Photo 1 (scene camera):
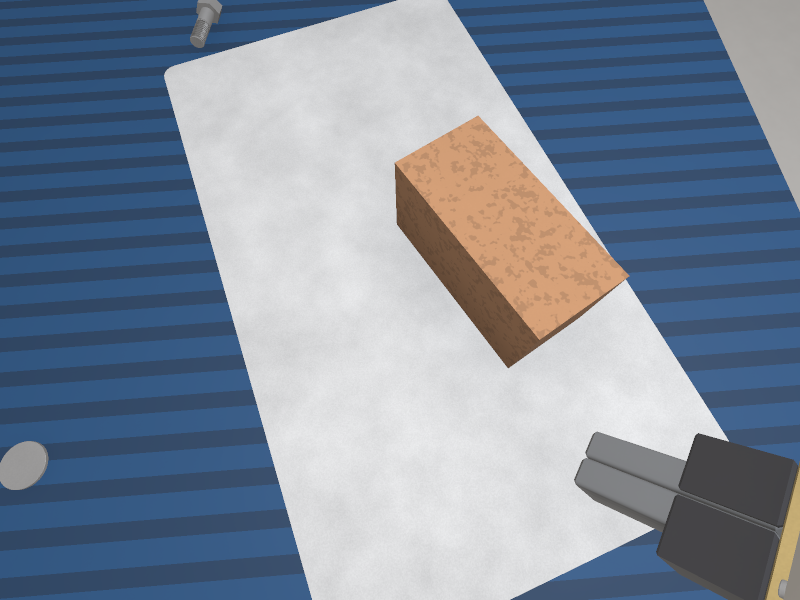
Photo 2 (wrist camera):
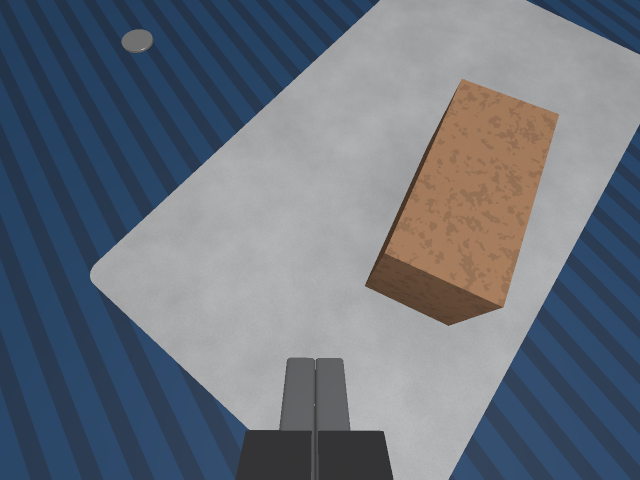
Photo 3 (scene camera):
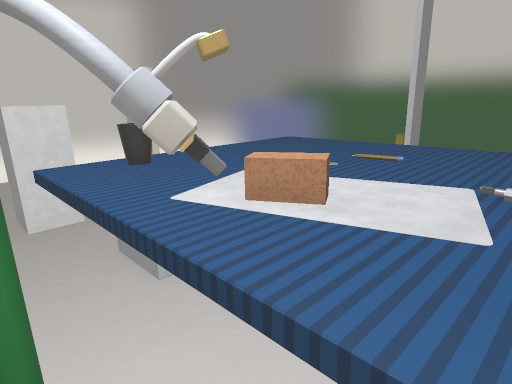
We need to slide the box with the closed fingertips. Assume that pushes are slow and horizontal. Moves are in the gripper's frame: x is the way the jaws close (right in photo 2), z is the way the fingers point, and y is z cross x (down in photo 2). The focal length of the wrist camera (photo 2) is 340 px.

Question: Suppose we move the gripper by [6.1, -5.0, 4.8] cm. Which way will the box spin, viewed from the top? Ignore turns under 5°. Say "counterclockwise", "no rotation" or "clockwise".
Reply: no rotation
